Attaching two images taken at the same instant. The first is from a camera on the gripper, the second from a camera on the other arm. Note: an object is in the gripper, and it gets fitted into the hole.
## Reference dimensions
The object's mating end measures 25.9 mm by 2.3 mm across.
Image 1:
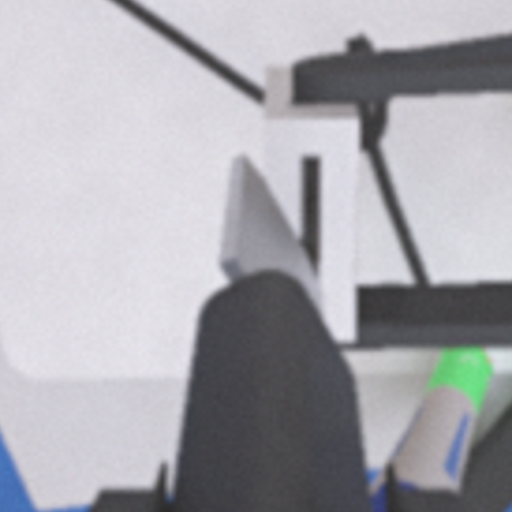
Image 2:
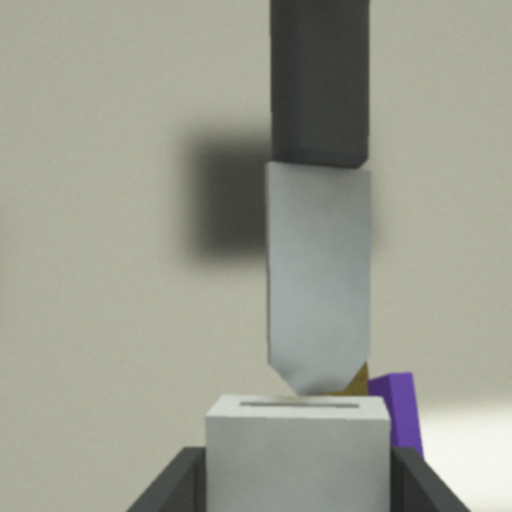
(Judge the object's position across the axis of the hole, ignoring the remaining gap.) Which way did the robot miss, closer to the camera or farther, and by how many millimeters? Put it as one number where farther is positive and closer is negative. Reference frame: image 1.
-5.0 mm

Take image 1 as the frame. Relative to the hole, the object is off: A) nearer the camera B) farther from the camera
A

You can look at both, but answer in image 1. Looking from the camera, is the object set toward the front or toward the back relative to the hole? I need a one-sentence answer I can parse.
It is set toward the front.

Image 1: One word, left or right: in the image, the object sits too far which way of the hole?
left

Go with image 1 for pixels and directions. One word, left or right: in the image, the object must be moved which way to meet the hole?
right

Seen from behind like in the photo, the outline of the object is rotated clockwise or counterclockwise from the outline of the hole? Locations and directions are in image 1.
counterclockwise
